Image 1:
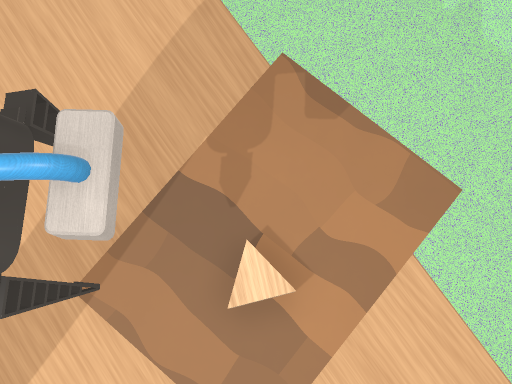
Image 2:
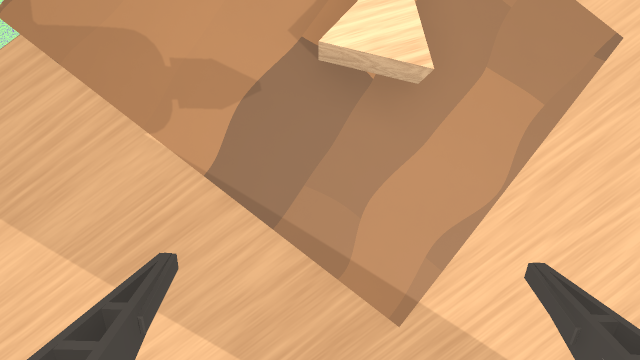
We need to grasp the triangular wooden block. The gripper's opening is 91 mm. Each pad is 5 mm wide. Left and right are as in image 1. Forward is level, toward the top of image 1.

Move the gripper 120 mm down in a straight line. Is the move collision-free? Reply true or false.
true
